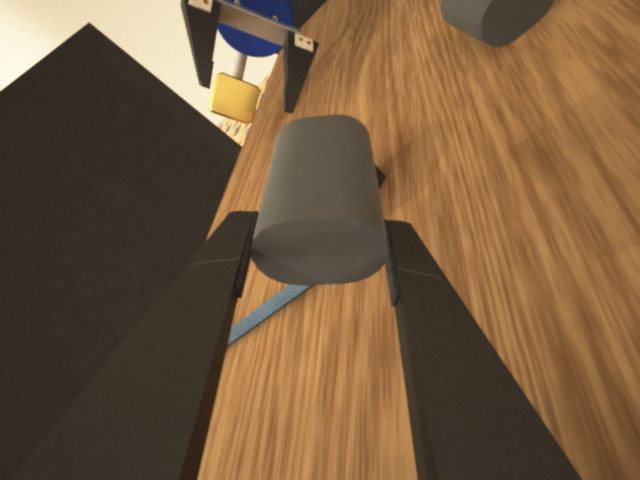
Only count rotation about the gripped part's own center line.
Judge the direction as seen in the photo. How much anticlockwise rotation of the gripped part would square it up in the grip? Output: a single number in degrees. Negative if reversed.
-9.7
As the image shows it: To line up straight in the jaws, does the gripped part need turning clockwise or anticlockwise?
clockwise
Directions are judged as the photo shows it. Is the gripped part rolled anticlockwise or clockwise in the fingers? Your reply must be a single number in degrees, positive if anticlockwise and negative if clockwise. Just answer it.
9.7
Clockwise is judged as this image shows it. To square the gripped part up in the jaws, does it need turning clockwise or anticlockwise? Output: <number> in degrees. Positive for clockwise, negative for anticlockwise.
9.7
